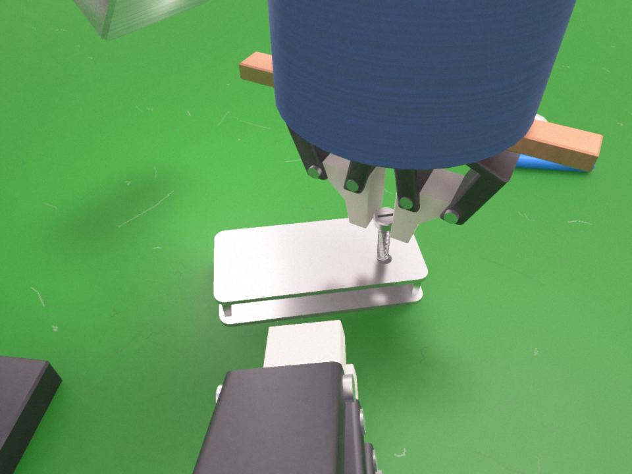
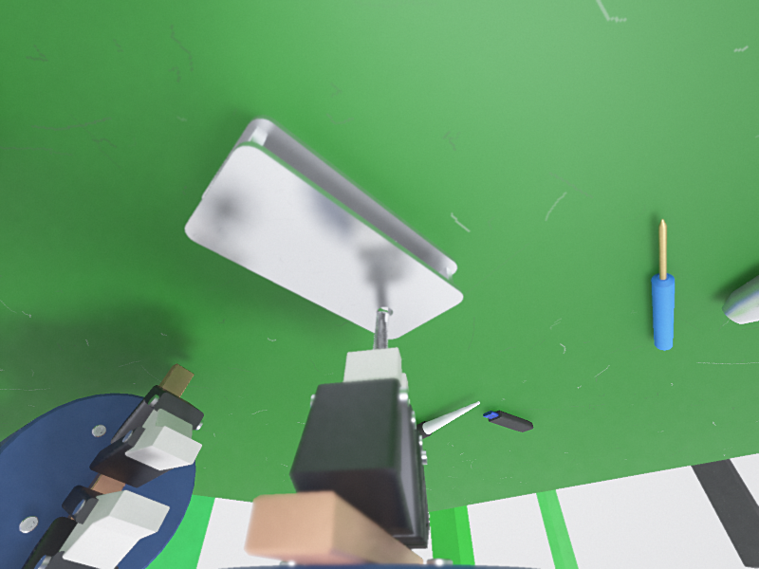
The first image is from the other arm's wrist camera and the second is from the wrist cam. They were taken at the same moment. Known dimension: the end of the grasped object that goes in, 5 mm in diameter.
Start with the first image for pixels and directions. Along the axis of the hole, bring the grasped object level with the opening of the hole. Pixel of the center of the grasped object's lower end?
[382, 258]

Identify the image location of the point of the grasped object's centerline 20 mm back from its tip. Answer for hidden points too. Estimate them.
[385, 223]

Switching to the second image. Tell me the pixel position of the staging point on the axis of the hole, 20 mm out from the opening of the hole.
[385, 360]

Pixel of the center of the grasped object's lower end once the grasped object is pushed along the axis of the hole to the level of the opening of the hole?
[382, 311]

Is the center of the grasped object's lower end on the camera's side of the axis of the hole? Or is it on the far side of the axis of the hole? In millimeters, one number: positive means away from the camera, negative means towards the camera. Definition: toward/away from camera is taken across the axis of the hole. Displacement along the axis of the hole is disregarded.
-0.6

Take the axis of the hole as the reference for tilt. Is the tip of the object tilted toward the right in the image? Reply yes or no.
yes

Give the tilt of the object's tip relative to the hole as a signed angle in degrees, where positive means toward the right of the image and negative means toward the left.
+4°

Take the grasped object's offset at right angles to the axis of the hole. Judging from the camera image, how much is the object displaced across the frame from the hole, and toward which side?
0.7 mm toward the left

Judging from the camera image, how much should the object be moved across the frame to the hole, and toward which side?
0.7 mm toward the right

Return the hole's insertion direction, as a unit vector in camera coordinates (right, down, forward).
[0.00, -0.75, 0.66]

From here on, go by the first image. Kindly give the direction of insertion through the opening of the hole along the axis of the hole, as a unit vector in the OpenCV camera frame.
[0.01, 0.70, 0.71]

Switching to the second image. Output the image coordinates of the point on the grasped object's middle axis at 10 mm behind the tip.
[381, 338]

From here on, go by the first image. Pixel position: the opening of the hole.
[384, 258]

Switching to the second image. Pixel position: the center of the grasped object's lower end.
[382, 314]

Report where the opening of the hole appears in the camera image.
[384, 312]

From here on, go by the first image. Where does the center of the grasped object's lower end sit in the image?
[382, 256]
